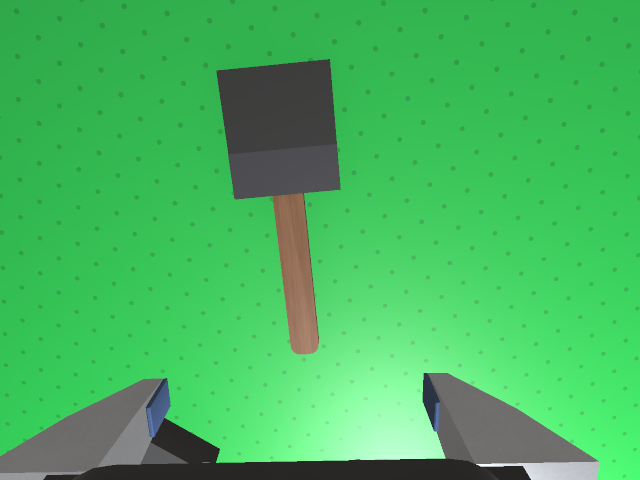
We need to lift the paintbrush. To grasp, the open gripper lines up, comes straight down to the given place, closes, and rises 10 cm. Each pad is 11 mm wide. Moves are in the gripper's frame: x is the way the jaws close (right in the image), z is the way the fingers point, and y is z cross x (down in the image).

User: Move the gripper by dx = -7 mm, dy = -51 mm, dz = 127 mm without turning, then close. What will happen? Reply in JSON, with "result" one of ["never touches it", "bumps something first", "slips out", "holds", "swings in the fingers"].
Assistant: {"result": "holds"}

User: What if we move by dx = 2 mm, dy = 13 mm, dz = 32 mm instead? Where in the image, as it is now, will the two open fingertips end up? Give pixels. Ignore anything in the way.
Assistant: (201, 374) and (408, 370)

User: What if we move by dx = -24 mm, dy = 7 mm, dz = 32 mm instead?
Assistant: (139, 362) and (346, 358)

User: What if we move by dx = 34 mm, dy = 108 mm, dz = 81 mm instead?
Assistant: (292, 471) and (442, 468)

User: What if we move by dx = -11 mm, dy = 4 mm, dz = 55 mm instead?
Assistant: (185, 331) and (371, 327)

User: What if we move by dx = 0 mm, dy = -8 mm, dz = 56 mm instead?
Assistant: (207, 305) and (395, 301)

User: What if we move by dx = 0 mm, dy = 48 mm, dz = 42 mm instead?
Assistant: (210, 428) and (398, 425)

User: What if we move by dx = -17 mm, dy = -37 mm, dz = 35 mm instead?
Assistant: (146, 260) and (365, 255)
